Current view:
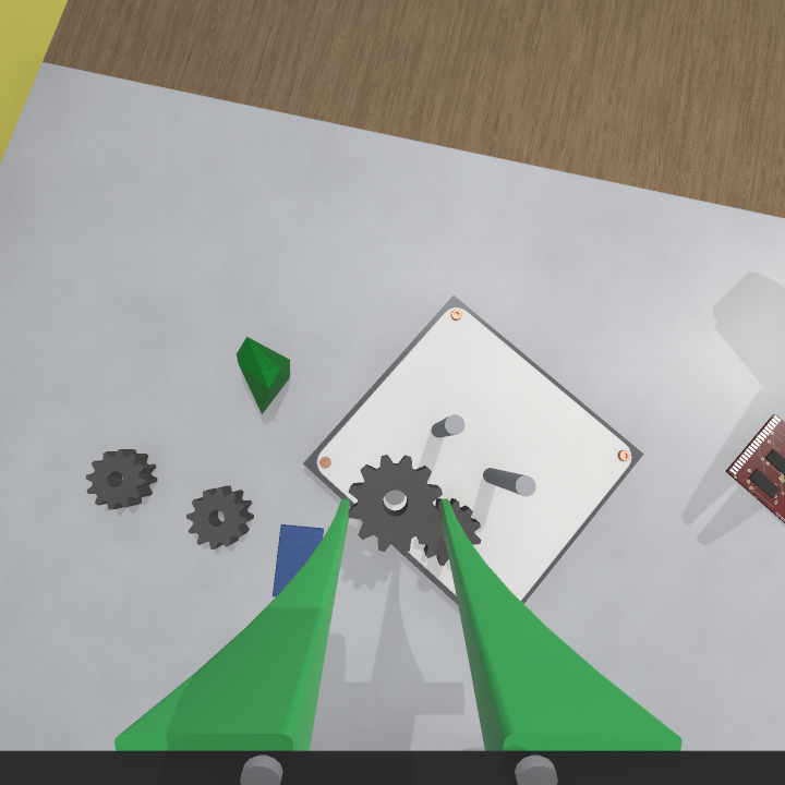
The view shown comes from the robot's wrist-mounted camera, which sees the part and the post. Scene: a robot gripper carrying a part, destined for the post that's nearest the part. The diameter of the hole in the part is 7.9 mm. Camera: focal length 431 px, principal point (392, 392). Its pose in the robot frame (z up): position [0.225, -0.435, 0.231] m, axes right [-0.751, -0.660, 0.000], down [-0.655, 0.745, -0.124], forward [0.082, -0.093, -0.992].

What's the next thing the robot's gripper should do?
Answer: It's lined up and straight, so guide it straight on.
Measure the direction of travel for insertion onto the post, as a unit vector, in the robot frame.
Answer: [0.00, 0.00, -1.00]
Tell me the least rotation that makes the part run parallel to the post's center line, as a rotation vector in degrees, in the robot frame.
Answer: [0, 0, 0]
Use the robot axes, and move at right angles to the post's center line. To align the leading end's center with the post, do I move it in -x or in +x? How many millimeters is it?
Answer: 0 mm
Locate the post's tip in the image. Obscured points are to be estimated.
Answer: (394, 494)
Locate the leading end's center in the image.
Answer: (395, 498)
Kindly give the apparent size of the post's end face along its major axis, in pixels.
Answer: 21 px
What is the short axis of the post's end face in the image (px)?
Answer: 20 px
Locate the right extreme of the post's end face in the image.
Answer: (405, 494)
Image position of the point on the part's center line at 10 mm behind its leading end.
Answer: (395, 502)
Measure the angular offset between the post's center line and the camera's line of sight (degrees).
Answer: 6.2 degrees
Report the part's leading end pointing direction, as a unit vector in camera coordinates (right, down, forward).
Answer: [0.00, 0.12, 0.99]
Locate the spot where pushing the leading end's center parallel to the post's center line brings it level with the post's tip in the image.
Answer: (394, 494)
